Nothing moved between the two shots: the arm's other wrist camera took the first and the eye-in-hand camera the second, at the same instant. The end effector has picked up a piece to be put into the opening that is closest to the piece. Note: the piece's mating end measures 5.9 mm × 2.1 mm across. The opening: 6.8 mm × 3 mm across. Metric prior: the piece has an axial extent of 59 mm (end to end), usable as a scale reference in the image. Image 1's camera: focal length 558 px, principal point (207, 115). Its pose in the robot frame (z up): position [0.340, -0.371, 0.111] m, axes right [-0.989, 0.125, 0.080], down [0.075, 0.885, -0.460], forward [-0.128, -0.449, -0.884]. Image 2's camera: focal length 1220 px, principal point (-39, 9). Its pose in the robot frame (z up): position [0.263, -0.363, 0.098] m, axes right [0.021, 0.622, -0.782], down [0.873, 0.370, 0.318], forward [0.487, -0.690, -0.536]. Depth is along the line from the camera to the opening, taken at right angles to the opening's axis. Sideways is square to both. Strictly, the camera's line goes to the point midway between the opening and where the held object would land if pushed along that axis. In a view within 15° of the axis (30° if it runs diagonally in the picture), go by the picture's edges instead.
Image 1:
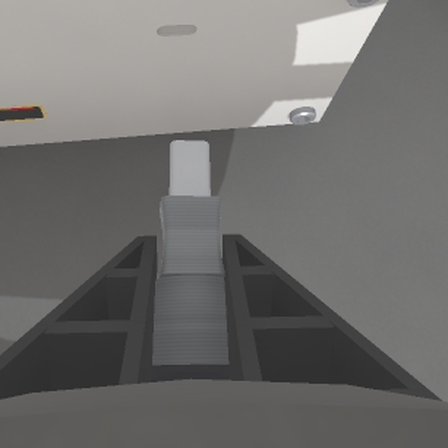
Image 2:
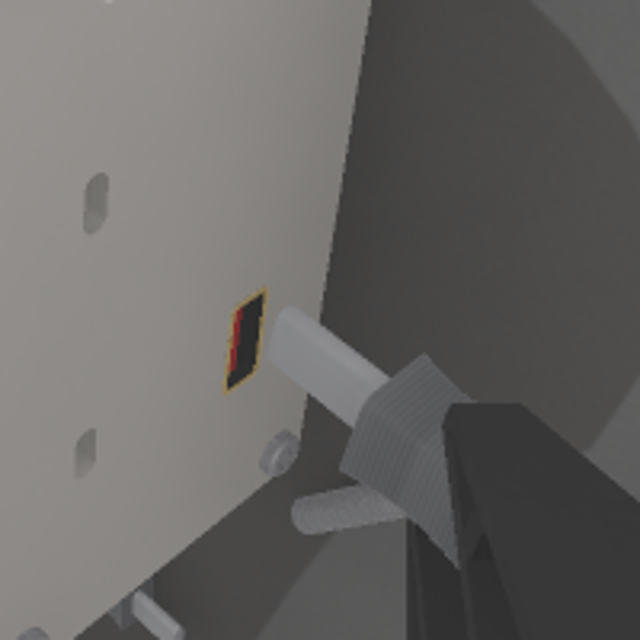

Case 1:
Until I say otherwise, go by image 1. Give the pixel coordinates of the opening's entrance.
(176, 30)

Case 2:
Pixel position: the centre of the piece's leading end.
(189, 143)

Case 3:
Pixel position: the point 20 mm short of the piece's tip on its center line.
(190, 279)

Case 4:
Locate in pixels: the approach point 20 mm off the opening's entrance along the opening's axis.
(190, 138)

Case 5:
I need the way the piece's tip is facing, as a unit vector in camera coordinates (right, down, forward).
[-0.02, -0.89, 0.46]

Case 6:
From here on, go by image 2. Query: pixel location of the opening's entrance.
(95, 203)

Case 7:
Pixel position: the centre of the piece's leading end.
(279, 331)

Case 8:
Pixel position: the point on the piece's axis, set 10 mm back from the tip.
(386, 415)

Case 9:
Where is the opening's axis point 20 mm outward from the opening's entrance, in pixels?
(271, 323)

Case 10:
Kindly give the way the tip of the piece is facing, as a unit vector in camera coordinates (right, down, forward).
[-0.62, -0.46, 0.64]

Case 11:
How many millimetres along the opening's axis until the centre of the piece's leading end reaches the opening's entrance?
20.8 mm

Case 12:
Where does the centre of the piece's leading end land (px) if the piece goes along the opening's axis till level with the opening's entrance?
(96, 205)

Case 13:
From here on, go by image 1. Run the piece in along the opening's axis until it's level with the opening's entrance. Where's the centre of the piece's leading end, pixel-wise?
(175, 30)

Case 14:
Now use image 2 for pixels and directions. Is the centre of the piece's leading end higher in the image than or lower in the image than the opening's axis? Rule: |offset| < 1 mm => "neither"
neither

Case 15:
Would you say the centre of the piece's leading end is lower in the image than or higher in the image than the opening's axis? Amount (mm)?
0.1 mm lower

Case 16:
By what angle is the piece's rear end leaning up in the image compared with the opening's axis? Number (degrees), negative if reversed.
-4

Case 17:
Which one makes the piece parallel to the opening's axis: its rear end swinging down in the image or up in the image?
up

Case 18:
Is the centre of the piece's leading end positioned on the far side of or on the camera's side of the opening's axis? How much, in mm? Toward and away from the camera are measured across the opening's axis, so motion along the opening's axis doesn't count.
0.2 mm to the far side

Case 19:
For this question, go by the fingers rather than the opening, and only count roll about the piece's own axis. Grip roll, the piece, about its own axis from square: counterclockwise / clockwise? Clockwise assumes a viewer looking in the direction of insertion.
clockwise

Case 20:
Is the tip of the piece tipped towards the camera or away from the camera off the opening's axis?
towards

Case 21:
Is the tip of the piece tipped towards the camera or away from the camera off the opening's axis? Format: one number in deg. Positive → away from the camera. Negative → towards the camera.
-4

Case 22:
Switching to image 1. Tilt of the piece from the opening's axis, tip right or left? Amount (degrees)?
6° right

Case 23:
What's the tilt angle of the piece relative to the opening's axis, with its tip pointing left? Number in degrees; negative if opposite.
-6
